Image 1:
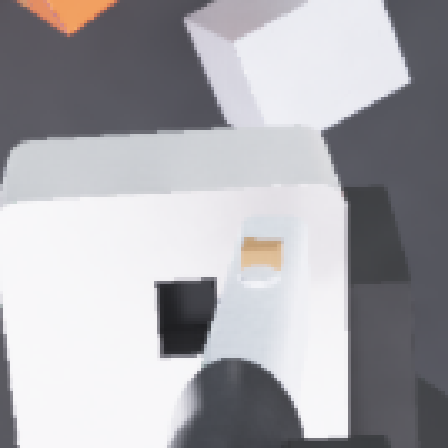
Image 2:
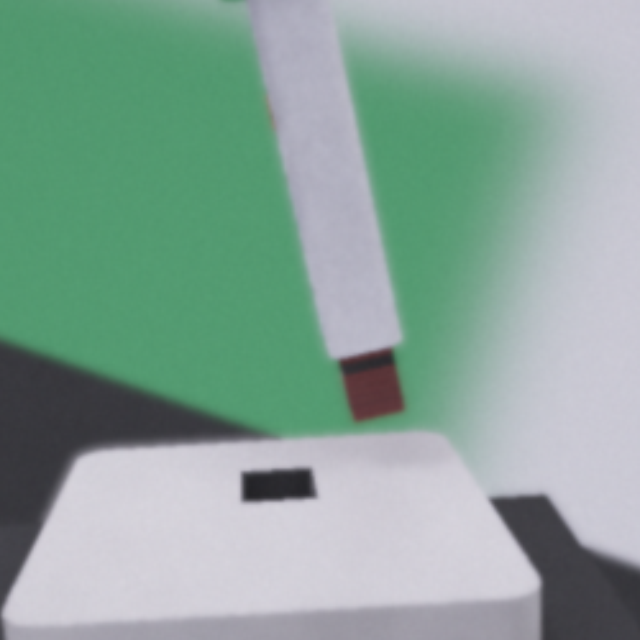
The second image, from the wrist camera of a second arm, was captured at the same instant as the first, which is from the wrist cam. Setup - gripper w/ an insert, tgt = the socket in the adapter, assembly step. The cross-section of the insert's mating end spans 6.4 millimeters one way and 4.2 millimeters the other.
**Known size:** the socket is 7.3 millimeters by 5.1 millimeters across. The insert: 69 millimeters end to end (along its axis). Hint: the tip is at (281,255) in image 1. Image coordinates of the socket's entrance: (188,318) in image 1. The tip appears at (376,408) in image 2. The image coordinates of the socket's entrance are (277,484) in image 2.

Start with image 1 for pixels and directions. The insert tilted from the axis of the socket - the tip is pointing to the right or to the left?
Right
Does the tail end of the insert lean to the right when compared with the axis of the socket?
No
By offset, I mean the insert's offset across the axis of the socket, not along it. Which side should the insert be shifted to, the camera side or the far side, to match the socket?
The far side, 6.5 mm.
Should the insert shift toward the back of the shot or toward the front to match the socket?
Toward the back
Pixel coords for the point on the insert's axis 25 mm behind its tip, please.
(249,400)
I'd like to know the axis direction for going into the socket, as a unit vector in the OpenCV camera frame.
[-0.03, -0.45, 0.89]
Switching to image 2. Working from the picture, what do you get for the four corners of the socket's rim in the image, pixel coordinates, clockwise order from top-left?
(243,471), (309,467), (315,498), (243,502)
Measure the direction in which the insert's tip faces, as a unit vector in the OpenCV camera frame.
[0.24, 0.94, 0.25]
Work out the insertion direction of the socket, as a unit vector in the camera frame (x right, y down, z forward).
[0.06, 0.96, 0.26]
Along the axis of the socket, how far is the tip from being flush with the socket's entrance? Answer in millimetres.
3.5 mm
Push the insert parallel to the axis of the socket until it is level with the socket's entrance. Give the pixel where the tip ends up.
(377,450)
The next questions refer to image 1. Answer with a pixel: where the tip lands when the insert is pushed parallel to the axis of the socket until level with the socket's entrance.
(277,239)
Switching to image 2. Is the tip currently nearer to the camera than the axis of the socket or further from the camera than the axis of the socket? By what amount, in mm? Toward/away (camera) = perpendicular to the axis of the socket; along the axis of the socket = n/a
Further, 7.7 mm
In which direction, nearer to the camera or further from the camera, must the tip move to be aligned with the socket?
Nearer
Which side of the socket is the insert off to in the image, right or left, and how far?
Right, 7.8 mm
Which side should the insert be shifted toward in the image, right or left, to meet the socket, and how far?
Left, 7.8 mm
